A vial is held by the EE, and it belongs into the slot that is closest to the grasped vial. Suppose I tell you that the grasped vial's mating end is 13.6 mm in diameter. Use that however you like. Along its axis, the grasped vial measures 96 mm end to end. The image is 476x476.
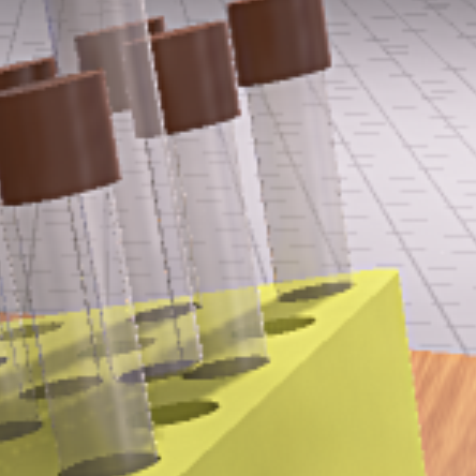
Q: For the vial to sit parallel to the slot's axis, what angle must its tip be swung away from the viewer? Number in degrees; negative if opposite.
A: -1

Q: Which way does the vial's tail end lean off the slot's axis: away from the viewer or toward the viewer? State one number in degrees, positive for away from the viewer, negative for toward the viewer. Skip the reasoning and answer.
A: -1

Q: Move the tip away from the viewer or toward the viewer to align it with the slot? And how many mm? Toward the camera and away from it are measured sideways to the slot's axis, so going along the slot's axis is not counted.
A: Unclear from this view: probably between 8.0 mm toward and 3.0 mm away. A closer look or another angle would help.

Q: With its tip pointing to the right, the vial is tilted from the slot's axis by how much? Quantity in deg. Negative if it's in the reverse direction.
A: 0

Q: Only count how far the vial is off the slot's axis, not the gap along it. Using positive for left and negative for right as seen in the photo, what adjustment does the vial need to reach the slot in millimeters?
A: -1.0 mm

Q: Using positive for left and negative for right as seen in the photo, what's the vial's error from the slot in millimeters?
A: +1.0 mm
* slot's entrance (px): [171, 413]
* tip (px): [157, 372]
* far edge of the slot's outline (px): [169, 404]
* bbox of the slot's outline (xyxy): [123, 400, 219, 427]
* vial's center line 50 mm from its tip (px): [98, 33]
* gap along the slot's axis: 6.9 mm
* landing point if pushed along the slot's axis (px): [164, 416]
